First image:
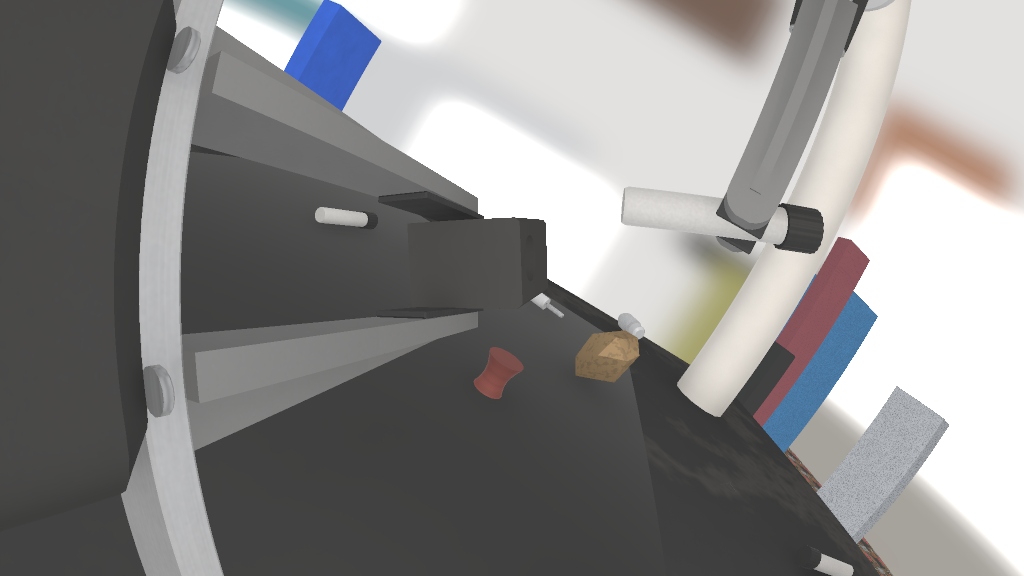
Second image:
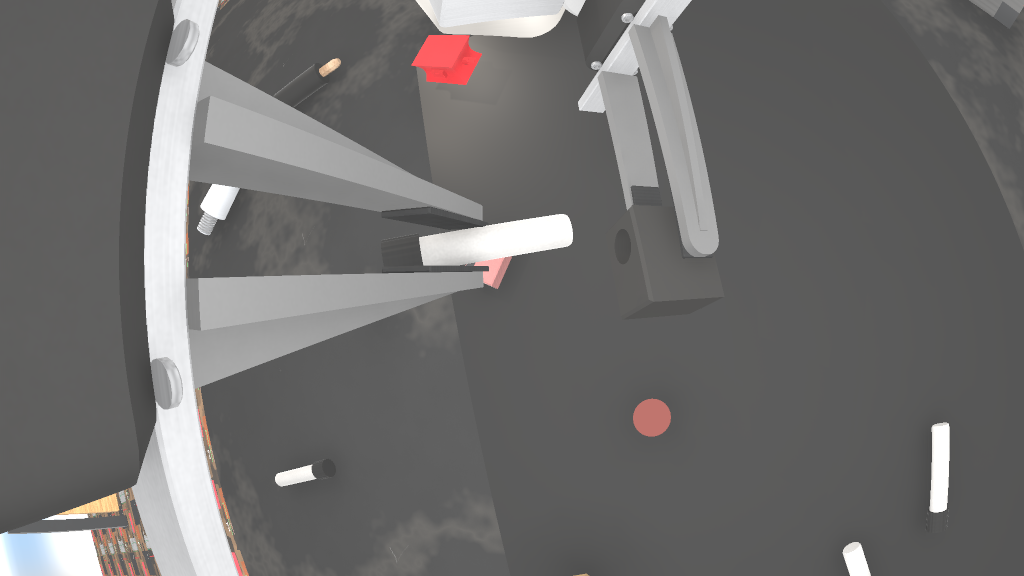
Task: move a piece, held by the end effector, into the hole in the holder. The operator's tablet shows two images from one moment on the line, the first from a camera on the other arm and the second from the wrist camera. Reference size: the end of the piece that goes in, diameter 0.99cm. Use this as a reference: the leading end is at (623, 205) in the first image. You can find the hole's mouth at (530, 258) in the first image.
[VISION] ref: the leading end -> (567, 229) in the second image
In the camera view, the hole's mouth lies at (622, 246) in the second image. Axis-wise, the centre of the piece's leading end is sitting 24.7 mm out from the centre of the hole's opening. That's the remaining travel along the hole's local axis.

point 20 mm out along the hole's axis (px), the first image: (606, 257)
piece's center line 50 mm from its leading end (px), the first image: (801, 229)
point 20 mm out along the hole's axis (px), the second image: (568, 247)
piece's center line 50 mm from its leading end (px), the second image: (399, 258)
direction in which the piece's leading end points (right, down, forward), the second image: [0.97, -0.18, 0.15]
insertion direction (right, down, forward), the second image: [0.97, -0.04, 0.23]
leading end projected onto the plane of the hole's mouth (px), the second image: (639, 230)
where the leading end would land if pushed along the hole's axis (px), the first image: (528, 208)

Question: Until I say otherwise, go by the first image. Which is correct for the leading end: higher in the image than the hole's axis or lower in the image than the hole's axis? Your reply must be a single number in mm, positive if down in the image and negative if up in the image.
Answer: -13

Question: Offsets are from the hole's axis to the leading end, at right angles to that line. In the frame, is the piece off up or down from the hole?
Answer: up

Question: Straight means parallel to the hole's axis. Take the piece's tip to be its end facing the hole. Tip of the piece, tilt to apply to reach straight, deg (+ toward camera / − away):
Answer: -6°

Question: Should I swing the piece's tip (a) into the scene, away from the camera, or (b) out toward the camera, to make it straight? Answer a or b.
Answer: a

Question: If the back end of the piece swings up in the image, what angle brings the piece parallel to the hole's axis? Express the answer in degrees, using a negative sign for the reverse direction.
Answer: 7

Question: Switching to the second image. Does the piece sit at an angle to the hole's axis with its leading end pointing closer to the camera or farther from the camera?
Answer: closer

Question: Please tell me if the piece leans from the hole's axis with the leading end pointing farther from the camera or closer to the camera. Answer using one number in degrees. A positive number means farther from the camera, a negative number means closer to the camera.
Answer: -4
